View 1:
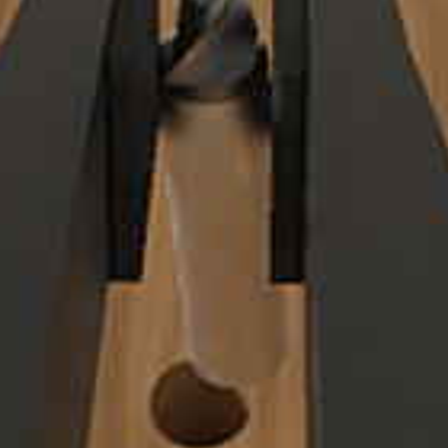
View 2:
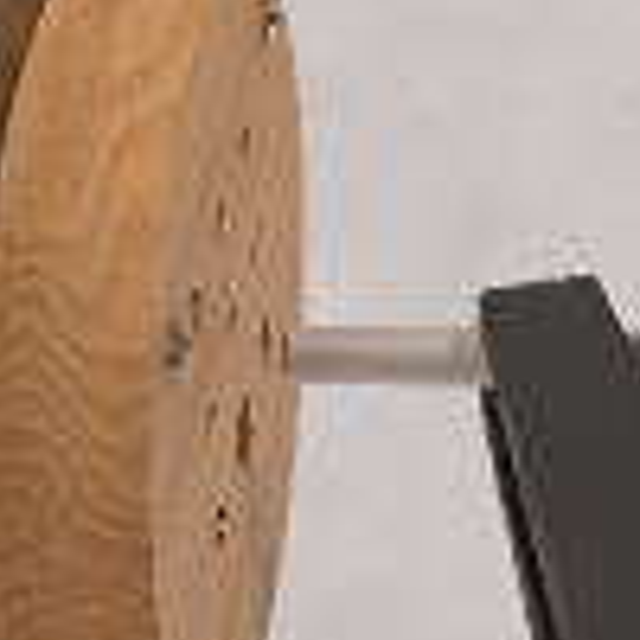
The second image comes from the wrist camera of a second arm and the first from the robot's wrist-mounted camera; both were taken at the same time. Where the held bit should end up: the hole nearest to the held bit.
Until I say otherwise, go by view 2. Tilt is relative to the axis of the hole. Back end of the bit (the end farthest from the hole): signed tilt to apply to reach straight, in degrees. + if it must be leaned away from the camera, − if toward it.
2.6°
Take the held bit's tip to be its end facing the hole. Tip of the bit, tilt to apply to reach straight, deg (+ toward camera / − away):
2.6°
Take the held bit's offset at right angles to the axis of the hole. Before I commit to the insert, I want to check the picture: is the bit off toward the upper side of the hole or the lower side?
It's off toward the lower side in the picture.
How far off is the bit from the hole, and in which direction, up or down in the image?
2 mm down
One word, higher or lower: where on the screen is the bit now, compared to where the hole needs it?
lower
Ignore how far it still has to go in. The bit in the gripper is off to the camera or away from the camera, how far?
Away from the camera, 2 mm.
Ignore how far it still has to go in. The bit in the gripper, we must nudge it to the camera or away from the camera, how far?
To the camera, 2 mm.
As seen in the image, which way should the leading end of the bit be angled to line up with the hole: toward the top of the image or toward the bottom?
top
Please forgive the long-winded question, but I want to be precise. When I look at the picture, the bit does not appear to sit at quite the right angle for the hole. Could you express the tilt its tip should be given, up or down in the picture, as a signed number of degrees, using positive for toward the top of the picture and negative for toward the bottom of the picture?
+2.2°
